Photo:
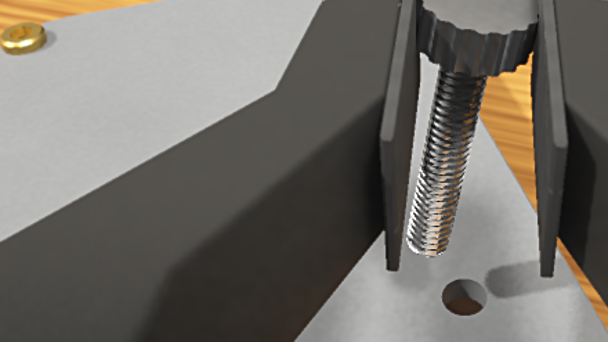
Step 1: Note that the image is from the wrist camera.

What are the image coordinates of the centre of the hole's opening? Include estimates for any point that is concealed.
(464, 296)
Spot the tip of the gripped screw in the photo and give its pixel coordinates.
(427, 241)
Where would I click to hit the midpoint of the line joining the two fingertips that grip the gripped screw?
(477, 24)
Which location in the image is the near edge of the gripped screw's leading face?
(426, 258)
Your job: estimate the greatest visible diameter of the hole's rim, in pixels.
46
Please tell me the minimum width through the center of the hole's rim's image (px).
37
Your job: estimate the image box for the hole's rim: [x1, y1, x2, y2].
[441, 278, 487, 315]
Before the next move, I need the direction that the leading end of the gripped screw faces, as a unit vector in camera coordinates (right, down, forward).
[-0.15, 0.82, 0.56]
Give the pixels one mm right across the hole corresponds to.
10.3
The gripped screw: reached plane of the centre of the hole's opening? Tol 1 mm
No
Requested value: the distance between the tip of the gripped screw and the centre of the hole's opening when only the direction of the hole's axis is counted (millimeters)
8
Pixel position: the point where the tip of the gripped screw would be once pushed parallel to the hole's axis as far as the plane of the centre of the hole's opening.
(427, 299)
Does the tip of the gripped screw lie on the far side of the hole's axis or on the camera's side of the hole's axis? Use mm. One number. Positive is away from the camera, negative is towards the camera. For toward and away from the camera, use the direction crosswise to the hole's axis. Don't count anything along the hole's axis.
0
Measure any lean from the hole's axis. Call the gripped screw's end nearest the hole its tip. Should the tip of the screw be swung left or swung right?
It should be swung right.
